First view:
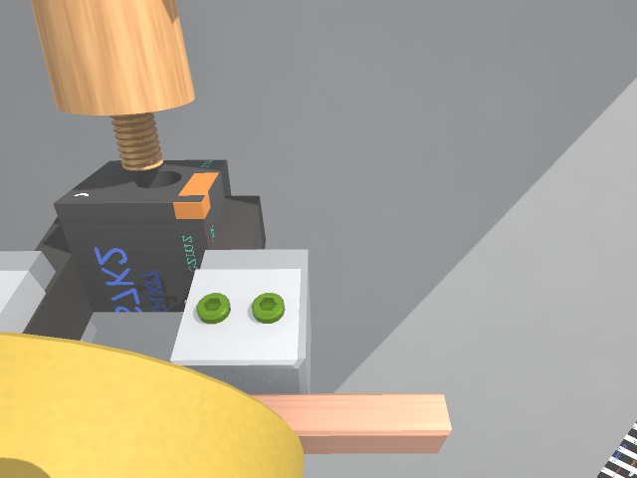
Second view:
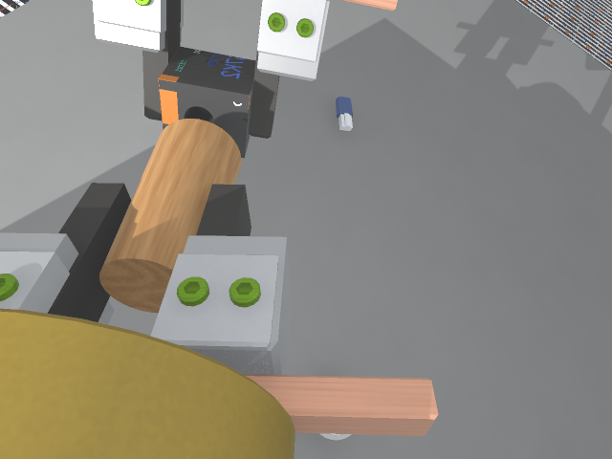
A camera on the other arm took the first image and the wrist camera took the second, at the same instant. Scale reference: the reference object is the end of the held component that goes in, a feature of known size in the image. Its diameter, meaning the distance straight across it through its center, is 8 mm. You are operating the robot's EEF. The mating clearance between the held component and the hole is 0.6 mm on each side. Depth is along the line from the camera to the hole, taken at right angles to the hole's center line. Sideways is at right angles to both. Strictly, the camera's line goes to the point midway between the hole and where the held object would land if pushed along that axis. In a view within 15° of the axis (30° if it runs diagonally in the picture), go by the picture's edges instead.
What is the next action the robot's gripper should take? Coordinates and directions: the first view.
Move the held component 2.2 mm right and 3.8 mm closer to the camera. Then slide it straight in.
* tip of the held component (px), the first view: (143, 164)
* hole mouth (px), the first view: (158, 179)
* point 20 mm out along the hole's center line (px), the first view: (134, 71)
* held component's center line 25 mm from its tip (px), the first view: (112, 24)
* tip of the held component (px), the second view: (209, 133)
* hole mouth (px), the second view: (199, 120)
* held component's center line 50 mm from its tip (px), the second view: (160, 253)
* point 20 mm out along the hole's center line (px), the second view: (183, 157)
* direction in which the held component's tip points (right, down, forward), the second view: [0.04, -0.70, 0.71]
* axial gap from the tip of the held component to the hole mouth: 2.1 mm
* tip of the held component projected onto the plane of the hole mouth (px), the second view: (210, 129)
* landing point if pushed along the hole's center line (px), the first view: (145, 174)
